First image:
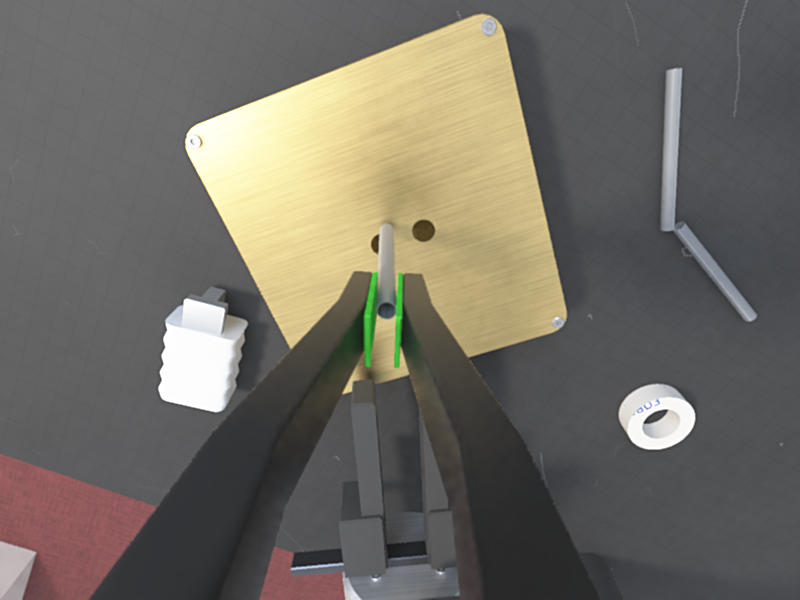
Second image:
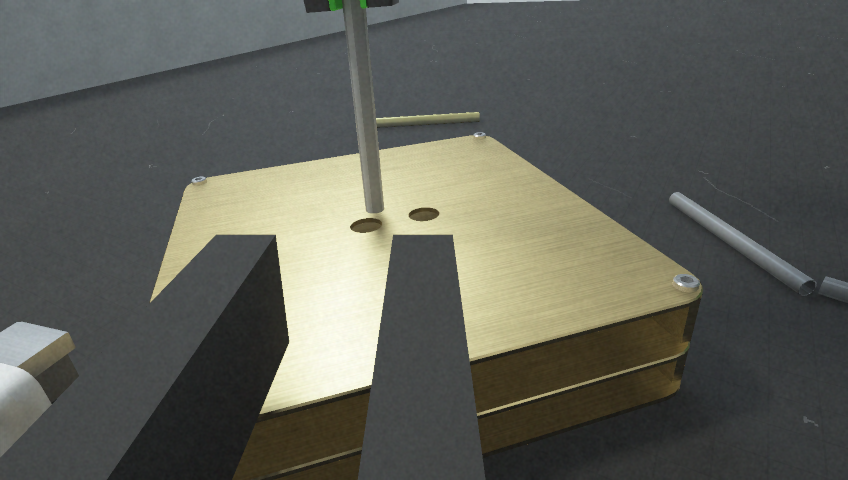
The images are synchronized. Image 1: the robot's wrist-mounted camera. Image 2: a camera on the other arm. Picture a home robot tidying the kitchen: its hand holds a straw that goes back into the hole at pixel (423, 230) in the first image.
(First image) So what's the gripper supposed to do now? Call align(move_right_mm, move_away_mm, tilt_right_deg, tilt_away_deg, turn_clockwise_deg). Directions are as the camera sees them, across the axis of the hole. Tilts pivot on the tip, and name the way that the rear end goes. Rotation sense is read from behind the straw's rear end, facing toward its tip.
align(16.0, 1.3, -1, -2, 0)
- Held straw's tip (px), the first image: [386, 230]
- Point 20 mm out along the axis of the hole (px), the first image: [425, 245]
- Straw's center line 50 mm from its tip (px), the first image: [386, 278]
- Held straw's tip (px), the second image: [375, 209]
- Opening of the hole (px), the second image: [423, 214]
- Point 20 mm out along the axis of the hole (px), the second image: [419, 155]
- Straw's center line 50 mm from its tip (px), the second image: [358, 49]
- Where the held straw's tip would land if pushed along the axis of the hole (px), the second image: [375, 215]
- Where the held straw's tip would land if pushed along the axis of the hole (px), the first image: [386, 229]
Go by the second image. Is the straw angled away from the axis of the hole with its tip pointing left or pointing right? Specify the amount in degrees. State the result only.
Left, 1.2°
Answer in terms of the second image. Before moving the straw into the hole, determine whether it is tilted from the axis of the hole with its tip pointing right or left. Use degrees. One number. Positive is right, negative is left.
-1.2
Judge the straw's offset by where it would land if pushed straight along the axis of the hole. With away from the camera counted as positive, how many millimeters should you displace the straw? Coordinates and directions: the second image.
-3 mm
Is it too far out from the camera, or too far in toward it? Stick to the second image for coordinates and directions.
Too far out from the camera, 3 mm.
